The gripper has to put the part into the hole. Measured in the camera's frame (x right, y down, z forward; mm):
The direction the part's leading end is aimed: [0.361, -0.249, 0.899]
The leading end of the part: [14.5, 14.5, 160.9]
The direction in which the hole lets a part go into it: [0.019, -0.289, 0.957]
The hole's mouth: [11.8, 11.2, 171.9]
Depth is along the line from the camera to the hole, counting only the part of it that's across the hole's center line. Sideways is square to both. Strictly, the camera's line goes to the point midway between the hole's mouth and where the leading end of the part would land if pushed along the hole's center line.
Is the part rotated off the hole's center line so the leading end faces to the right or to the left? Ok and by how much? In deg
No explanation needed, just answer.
20° right
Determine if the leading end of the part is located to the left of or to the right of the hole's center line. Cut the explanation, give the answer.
Right
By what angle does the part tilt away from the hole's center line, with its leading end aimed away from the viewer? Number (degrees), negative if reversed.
5
